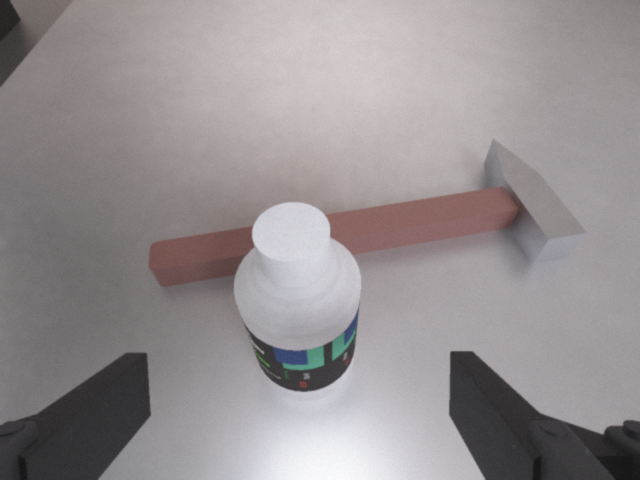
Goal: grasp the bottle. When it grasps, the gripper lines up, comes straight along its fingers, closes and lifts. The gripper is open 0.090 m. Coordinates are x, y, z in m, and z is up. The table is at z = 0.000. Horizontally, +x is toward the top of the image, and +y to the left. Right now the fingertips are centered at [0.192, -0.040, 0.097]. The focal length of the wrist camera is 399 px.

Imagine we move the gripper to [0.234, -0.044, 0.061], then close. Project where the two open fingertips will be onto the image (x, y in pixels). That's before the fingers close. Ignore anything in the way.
[212, 317] and [419, 315]

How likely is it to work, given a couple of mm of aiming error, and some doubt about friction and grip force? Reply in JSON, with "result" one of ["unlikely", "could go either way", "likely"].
{"result": "likely"}
